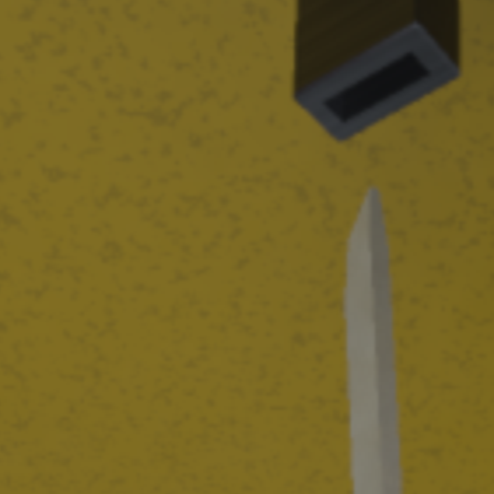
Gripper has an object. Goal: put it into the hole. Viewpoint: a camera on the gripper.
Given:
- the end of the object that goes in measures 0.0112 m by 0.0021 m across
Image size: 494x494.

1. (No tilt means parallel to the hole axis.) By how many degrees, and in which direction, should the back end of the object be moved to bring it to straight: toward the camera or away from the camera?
4°, toward the camera
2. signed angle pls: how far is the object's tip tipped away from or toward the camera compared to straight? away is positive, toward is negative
-4°
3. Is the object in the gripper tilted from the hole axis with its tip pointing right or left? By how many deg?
Left, 3 deg
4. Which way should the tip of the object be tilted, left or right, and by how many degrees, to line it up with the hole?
Right, 3 degrees
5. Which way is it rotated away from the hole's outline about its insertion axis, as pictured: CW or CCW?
CCW
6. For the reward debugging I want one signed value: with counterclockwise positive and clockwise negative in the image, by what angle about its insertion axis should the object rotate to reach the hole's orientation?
-38°
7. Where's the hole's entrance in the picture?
(376, 88)
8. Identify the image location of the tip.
(363, 215)
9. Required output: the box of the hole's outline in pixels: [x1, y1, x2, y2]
[321, 50, 431, 123]
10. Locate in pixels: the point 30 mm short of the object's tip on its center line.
(374, 446)
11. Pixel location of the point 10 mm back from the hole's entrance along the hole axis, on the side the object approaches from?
(375, 153)
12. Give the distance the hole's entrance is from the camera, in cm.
19.4 cm
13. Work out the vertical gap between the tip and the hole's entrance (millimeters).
18.1 mm
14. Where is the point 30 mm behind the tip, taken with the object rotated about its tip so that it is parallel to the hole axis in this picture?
(360, 435)
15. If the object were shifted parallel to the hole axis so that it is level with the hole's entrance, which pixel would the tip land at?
(364, 94)
